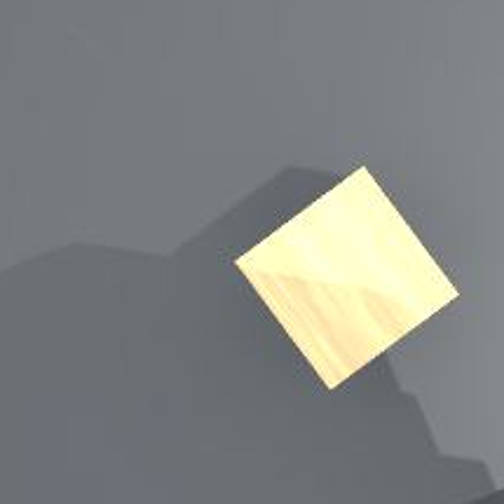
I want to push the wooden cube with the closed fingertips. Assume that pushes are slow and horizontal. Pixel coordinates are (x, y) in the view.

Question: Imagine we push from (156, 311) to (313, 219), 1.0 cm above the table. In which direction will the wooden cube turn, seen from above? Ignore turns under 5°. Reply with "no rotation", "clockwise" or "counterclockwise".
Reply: clockwise
